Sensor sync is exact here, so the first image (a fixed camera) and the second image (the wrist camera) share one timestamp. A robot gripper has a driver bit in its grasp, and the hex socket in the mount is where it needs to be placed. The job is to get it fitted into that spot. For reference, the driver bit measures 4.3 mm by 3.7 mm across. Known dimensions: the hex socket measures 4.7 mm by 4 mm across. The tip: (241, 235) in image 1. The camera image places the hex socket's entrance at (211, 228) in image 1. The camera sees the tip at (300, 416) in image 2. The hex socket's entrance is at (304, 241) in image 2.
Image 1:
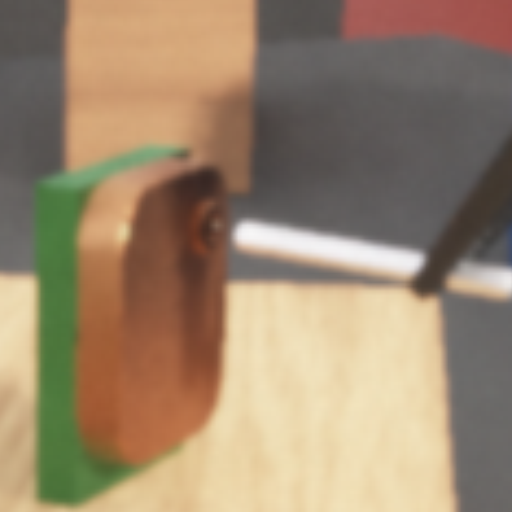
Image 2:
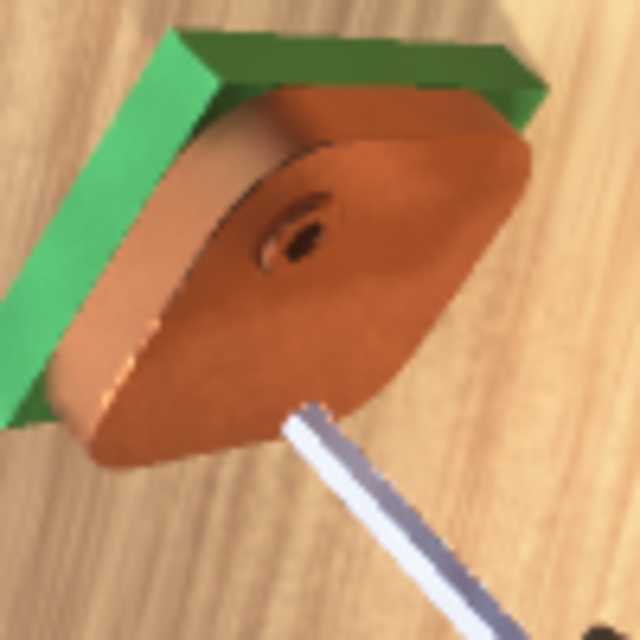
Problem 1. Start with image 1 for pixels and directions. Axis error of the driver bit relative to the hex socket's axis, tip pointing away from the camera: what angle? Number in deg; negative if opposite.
0
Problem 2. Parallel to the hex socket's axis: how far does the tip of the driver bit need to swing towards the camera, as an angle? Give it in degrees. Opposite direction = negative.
0
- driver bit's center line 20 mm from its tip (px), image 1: (355, 256)
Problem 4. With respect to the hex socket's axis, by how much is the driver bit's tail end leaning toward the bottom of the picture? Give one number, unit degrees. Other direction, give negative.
3
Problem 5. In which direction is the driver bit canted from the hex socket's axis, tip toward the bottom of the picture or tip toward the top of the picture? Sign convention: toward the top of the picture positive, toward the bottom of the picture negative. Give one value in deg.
3
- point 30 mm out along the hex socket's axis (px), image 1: (380, 247)
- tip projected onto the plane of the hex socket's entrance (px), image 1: (182, 228)
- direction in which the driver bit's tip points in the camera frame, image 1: [-0.88, -0.19, 0.44]
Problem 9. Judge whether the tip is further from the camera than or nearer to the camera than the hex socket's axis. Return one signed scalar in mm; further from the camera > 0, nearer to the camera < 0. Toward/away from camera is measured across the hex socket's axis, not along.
-11.2
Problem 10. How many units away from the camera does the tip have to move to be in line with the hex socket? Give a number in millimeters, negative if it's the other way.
11.2
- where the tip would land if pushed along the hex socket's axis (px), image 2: (229, 335)
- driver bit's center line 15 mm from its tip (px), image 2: (410, 539)
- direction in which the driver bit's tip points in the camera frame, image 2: [-0.68, -0.62, 0.39]
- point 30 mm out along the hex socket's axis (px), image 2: (522, 479)
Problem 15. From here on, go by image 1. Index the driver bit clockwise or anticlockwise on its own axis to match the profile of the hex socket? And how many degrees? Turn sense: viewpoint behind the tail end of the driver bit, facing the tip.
Unclear from this view: probably between 11° clockwise and 28° anticlockwise. A closer look or another angle would help.
